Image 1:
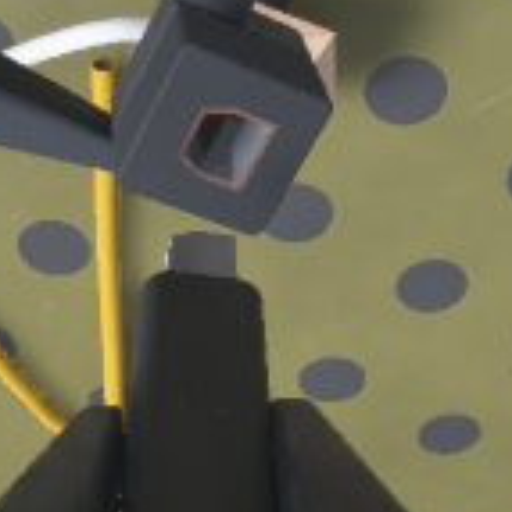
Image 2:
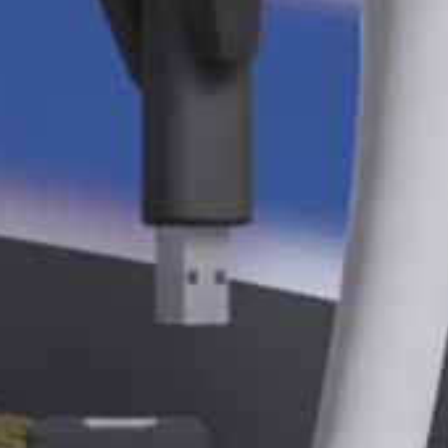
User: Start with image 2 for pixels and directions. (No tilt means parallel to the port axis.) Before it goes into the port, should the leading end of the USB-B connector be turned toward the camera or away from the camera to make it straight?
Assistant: toward
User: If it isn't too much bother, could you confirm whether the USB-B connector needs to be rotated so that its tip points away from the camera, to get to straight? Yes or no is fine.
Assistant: No
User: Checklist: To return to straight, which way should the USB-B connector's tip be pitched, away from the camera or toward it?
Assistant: The tip should be pitched 6.0° toward the camera.
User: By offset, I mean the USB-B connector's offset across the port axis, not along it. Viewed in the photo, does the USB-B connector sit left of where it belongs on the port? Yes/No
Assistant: No
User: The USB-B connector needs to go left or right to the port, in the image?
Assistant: Left
